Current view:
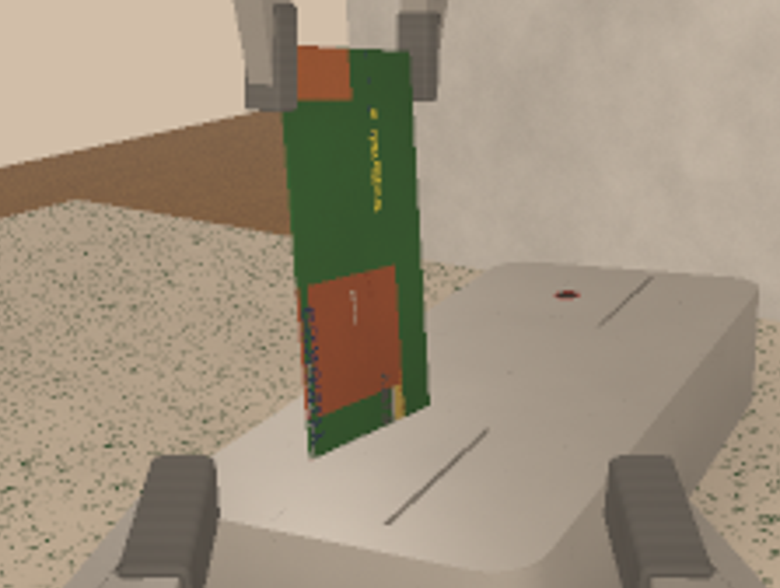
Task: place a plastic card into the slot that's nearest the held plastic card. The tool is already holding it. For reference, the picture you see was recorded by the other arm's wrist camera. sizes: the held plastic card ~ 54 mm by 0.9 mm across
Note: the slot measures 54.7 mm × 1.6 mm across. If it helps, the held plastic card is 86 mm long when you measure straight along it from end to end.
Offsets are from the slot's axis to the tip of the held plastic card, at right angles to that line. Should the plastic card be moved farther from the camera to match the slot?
No
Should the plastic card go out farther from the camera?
No
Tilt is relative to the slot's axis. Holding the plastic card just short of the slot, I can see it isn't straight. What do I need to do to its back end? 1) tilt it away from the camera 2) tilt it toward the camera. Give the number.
2
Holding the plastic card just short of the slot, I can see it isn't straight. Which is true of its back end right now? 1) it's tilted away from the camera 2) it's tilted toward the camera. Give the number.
1
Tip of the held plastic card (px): (374, 430)
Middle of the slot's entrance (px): (442, 472)
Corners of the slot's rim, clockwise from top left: (384, 522), (485, 428), (491, 429), (391, 524)
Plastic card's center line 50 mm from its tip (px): (359, 214)
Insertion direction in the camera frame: [0.06, 0.92, 0.38]
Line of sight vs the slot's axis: 65 degrees
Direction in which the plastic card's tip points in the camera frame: [0.06, 0.97, 0.22]
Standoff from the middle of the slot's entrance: 8.2 mm
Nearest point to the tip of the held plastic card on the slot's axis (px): (440, 440)
